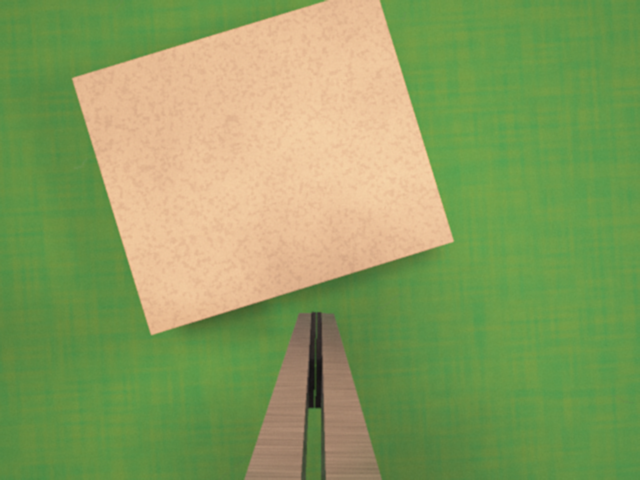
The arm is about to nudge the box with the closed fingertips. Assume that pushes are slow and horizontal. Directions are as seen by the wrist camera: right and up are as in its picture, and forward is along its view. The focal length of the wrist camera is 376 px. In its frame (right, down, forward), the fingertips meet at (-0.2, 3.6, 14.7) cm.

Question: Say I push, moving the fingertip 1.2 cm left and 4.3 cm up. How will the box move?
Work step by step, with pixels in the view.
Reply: The push goes from (316, 332) to (284, 221).
In the view, it goes mostly up.
The center of mass is at (268, 167).
The push's line passes through the center of mass.
Pushing up, through the center of mass, slides it with almost no turn.
Answer: It slides along with almost no turn.

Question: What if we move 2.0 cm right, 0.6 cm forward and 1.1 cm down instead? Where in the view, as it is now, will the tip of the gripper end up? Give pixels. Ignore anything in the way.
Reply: (364, 354)

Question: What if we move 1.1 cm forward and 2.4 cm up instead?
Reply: (316, 268)
